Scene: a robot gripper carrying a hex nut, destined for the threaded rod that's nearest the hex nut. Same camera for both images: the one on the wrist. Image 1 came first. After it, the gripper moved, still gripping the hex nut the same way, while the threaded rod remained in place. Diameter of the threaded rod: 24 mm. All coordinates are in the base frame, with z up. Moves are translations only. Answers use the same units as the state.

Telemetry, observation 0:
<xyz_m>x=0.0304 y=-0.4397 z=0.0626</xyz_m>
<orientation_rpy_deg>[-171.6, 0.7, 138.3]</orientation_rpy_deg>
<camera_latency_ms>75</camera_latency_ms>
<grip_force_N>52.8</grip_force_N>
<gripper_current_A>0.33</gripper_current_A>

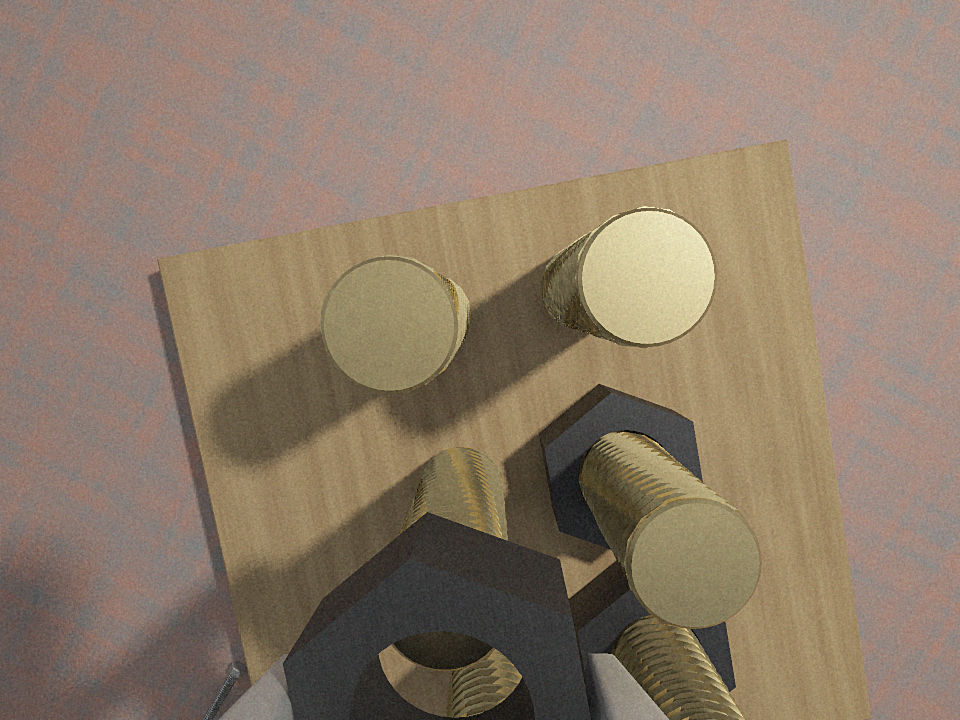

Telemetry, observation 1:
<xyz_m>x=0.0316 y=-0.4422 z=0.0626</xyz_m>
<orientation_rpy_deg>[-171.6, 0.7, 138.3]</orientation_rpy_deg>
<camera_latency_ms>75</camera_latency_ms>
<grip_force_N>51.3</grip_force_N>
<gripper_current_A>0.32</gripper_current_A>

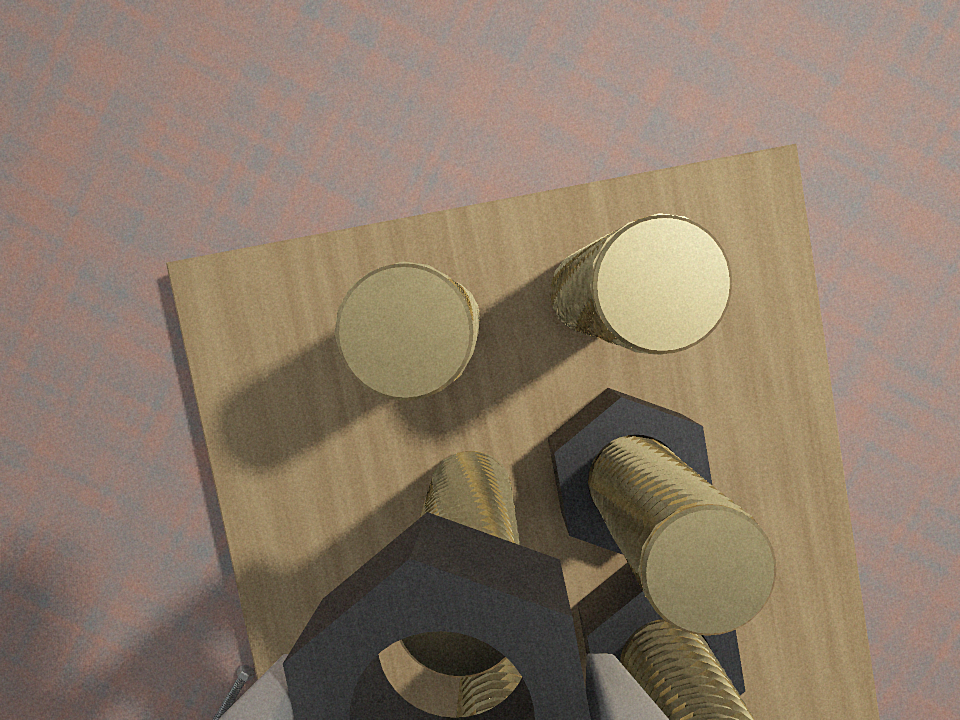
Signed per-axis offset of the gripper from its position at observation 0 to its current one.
x=0.0012 y=-0.0025 z=0.0000
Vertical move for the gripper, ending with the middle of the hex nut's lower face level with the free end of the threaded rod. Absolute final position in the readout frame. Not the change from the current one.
x=0.0316 y=-0.4422 z=0.0542
